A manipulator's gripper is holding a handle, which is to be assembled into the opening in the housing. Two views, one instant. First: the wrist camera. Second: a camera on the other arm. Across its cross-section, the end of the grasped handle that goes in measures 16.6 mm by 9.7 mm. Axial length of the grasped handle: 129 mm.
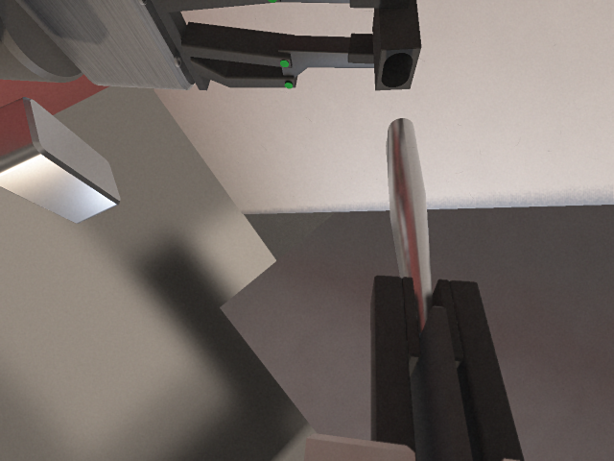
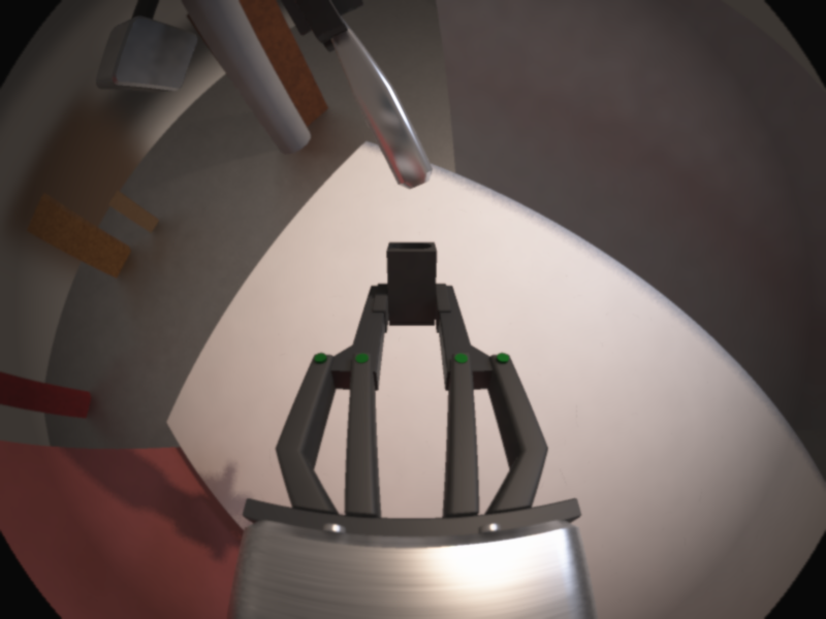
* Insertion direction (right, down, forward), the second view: [0.00, 0.88, 0.47]
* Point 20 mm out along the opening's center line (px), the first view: (399, 110)
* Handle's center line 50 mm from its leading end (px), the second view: (369, 84)
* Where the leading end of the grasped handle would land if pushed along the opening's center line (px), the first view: (394, 76)
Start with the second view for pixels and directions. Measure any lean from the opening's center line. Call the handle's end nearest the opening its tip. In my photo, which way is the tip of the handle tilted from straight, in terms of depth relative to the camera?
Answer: Away from the camera
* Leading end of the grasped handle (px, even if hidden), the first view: (398, 132)
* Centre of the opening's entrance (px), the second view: (411, 245)
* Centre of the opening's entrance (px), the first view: (396, 71)
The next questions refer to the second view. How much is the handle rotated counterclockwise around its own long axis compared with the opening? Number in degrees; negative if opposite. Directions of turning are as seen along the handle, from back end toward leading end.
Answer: 0
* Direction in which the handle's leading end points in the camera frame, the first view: [0.13, -0.72, 0.68]
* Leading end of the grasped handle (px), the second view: (418, 184)
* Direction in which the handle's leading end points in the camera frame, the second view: [0.41, 0.77, 0.48]
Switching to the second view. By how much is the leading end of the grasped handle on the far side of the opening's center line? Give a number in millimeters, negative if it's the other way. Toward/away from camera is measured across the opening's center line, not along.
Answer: 0
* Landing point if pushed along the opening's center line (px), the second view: (418, 245)
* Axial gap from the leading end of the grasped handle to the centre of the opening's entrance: 28 mm
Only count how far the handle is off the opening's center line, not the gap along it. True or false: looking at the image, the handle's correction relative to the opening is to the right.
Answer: False
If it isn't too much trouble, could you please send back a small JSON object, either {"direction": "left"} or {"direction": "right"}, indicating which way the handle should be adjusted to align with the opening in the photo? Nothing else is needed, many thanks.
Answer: {"direction": "left"}
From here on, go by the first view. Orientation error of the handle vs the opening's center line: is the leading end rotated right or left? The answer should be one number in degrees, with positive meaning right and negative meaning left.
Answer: -1
